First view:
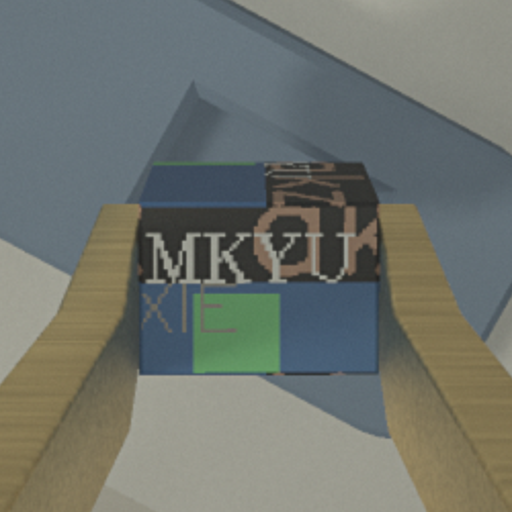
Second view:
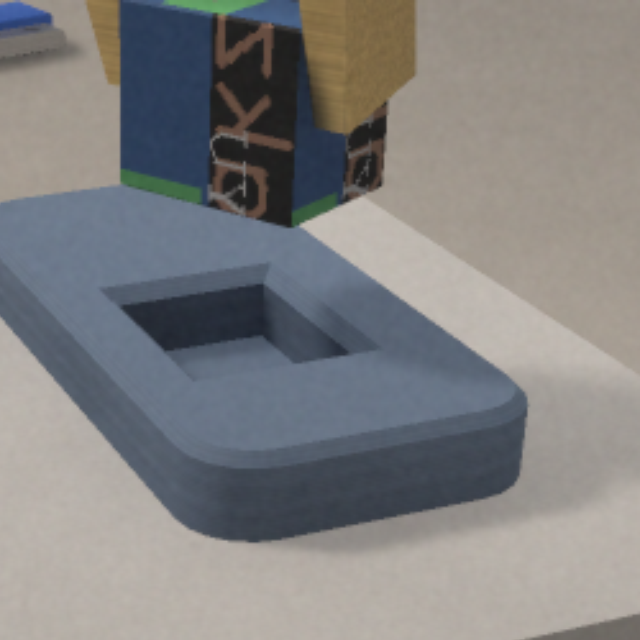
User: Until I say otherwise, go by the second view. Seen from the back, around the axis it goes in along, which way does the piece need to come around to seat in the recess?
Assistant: Clockwise
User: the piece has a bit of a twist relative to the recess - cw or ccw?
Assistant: ccw
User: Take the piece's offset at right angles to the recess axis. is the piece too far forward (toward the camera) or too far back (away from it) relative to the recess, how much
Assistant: too far back, 0.6 mm
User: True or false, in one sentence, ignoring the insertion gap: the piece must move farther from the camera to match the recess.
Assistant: False, it must not move farther from the camera.
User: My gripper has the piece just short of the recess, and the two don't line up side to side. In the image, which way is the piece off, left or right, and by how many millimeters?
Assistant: Right, 1.4 mm
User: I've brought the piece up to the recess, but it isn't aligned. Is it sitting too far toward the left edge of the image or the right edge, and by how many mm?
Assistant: The right edge, 1.4 mm
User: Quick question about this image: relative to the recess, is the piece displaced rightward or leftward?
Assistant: It's displaced rightward.
